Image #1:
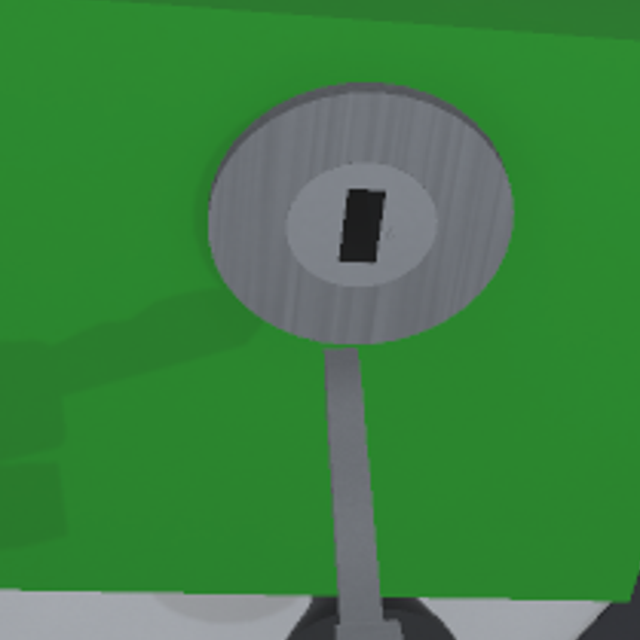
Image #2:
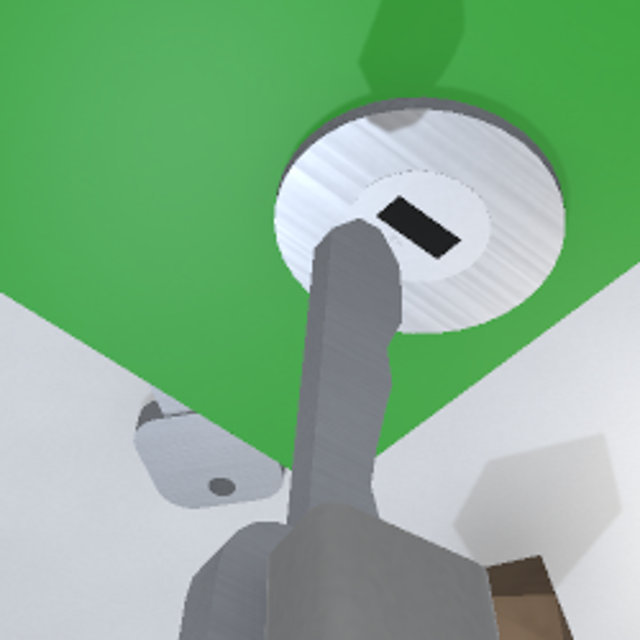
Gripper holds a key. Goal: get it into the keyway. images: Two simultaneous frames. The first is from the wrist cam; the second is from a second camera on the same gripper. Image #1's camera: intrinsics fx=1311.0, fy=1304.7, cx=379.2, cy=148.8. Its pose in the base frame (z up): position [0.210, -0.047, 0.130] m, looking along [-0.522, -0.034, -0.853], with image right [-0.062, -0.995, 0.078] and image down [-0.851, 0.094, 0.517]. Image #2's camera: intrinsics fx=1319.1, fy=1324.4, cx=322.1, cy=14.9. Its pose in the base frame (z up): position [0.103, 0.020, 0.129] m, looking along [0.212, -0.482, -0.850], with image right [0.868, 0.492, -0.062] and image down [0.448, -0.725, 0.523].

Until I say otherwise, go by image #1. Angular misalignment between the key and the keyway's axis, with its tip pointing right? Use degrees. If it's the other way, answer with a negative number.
0

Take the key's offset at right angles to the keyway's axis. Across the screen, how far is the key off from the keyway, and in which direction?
3 mm to the left

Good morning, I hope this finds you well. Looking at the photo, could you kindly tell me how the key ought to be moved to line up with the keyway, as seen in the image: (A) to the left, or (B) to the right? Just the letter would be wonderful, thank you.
B

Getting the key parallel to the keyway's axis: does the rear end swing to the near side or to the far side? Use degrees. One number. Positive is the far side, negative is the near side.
0

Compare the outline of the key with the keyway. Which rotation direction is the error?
Counterclockwise

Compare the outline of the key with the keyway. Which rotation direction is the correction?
Clockwise

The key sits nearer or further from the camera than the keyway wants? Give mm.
Further, 7 mm.

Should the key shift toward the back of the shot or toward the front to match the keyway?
Toward the front
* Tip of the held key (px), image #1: (340, 358)
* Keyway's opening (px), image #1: (361, 226)
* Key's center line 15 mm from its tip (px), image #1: (350, 489)
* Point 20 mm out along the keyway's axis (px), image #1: (379, 379)
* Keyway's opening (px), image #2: (418, 227)
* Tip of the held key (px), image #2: (360, 233)
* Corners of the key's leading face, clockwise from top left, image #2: (359, 217), (380, 229), (362, 249), (341, 238)
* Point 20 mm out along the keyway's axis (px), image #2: (418, 395)
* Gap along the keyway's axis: 8 mm
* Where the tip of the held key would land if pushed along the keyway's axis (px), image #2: (364, 171)
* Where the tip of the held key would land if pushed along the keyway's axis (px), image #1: (335, 297)
